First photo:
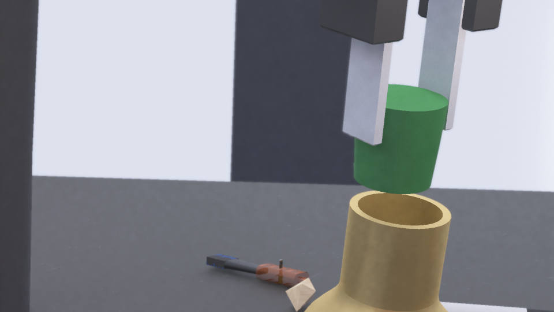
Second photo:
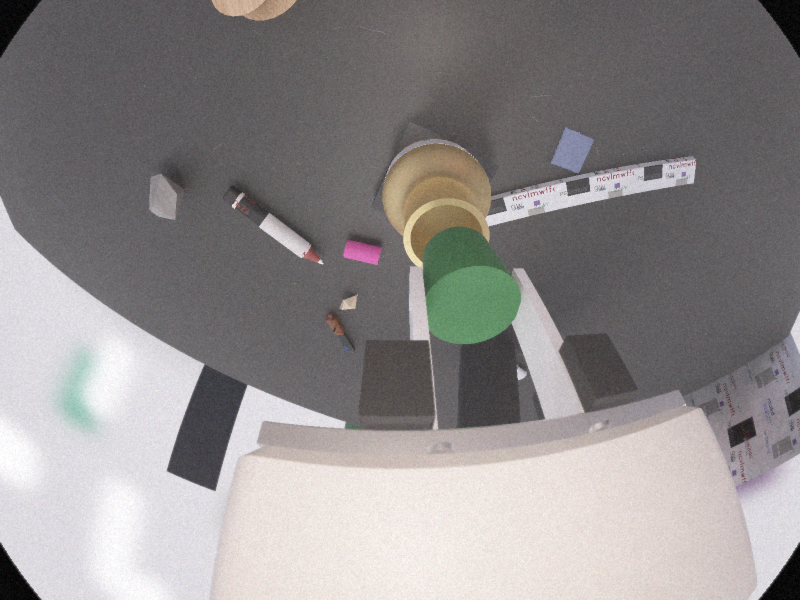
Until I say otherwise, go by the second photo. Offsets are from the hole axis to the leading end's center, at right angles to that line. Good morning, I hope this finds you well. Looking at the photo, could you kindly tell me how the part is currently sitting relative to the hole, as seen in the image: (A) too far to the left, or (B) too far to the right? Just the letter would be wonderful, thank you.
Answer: B
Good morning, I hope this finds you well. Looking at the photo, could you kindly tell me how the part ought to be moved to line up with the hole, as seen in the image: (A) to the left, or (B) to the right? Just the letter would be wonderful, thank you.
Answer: A
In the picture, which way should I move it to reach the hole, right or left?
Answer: left
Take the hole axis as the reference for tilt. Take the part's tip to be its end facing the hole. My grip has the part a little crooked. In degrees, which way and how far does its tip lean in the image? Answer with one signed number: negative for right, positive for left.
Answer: 2°
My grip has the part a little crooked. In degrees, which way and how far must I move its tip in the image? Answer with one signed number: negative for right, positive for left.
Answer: -2°
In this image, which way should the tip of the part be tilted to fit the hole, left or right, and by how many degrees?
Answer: Right, 2 degrees
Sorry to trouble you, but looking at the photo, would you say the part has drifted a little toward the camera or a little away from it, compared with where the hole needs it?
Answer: away
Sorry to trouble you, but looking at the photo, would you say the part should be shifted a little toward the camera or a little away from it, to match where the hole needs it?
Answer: toward
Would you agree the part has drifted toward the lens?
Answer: No
